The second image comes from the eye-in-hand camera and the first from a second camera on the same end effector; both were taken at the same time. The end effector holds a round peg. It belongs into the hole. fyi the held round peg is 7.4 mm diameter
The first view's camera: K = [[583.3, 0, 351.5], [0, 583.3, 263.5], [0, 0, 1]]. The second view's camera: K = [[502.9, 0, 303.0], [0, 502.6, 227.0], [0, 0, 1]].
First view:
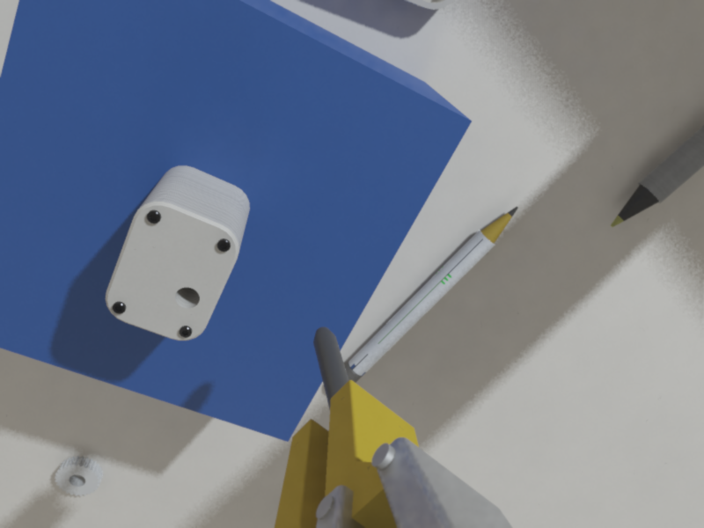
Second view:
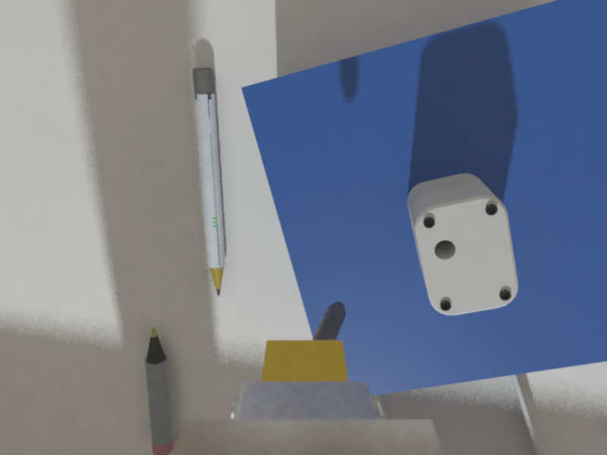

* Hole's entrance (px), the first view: (187, 297)
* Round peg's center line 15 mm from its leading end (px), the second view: (329, 327)
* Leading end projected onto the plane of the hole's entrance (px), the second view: (339, 296)
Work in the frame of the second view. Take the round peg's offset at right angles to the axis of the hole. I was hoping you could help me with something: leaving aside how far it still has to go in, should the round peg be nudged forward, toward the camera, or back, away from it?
forward
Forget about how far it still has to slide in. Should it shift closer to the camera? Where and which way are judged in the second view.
Yes
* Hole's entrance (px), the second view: (445, 249)
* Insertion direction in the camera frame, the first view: [-0.07, -0.43, 0.90]
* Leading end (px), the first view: (322, 332)
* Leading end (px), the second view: (338, 307)
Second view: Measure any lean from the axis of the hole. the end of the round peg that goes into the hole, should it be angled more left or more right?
left
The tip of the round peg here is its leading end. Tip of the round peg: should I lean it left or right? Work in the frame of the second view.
Left.
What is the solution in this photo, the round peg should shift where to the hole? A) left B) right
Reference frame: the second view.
B
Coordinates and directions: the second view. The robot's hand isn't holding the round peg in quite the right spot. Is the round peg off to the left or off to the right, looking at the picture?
It's off to the left.
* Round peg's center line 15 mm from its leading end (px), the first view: (330, 362)
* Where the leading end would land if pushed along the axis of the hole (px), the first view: (322, 318)
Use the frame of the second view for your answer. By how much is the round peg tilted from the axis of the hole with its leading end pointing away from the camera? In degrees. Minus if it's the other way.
0
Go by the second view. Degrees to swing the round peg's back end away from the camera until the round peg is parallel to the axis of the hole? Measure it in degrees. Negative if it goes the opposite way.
0
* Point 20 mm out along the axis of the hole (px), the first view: (174, 331)
